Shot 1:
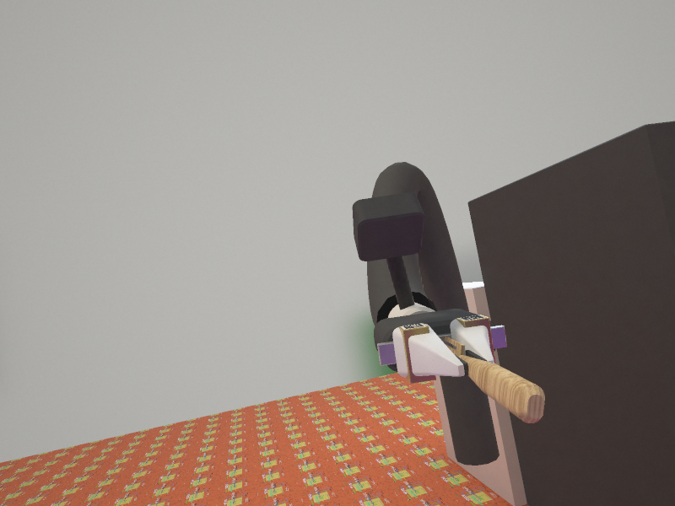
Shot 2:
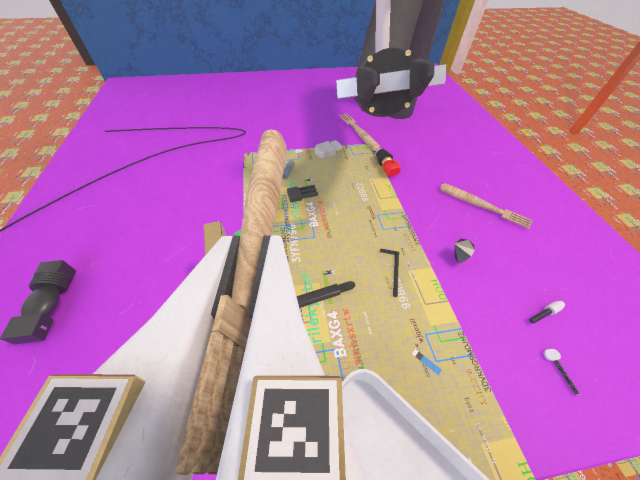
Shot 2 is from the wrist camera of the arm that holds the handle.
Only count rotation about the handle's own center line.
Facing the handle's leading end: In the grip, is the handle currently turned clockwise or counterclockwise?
clockwise
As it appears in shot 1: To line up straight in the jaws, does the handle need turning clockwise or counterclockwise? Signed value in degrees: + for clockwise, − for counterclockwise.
-15
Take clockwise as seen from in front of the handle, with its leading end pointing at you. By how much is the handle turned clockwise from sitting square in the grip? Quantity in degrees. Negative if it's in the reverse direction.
15
